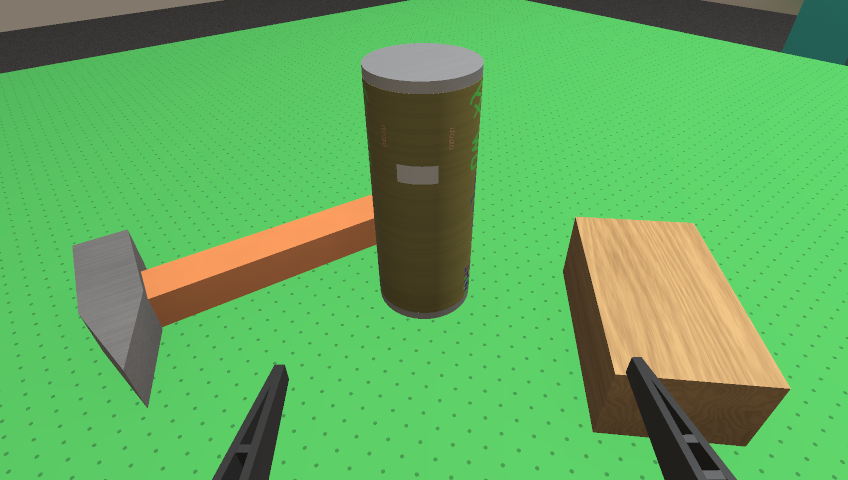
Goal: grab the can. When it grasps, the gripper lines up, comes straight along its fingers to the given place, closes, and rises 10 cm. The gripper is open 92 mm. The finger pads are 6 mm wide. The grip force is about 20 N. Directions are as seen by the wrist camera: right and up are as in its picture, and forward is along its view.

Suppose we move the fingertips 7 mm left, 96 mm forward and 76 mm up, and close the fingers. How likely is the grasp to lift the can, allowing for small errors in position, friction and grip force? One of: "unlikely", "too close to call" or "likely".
too close to call
